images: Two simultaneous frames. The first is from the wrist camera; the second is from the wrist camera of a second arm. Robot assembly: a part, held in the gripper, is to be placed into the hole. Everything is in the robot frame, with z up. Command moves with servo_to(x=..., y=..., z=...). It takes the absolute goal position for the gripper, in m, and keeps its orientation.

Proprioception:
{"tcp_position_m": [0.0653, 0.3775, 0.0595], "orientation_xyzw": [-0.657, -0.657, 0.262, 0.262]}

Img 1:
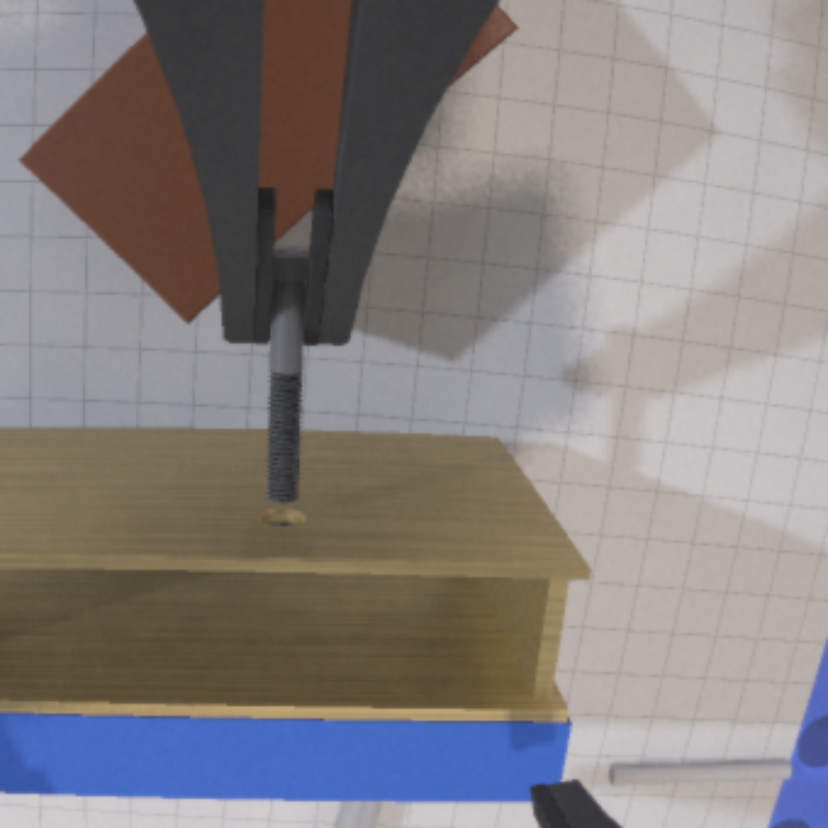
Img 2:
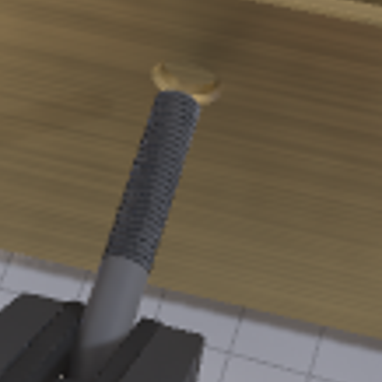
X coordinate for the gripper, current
0.0653 m
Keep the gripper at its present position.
servo_to(x=0.0653, y=0.3775, z=0.0595)
